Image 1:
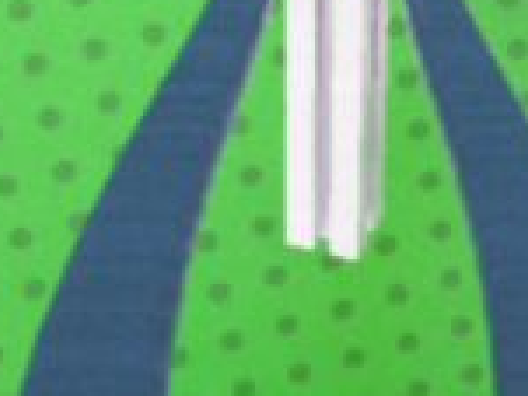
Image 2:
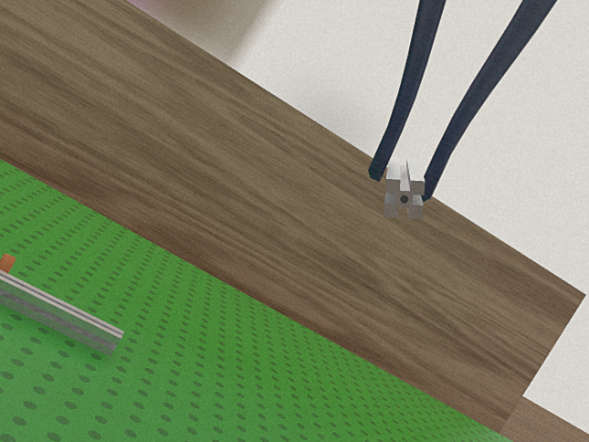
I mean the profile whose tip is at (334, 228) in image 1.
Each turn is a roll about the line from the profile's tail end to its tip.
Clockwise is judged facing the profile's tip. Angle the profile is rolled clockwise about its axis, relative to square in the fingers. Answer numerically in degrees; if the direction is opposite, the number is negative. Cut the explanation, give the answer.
-21
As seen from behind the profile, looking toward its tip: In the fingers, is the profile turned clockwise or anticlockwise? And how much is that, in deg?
Clockwise, 21°
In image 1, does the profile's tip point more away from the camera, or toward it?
Away
